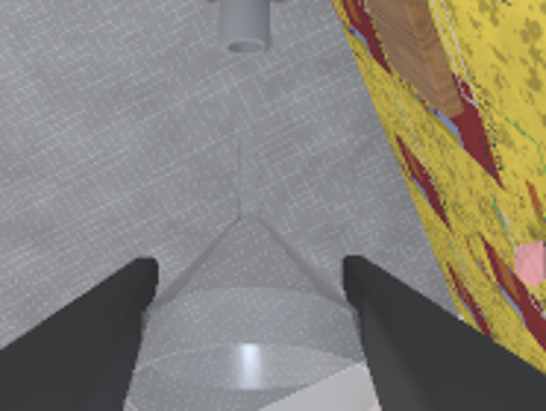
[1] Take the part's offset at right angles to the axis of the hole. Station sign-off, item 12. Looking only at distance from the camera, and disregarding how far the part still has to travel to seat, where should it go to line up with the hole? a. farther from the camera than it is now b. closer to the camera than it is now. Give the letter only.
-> b

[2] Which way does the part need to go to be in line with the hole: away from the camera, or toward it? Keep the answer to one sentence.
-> It needs to go toward the camera.

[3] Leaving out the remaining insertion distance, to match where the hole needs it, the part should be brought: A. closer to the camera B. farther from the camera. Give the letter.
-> A

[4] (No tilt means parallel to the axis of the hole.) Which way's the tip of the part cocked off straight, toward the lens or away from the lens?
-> Away
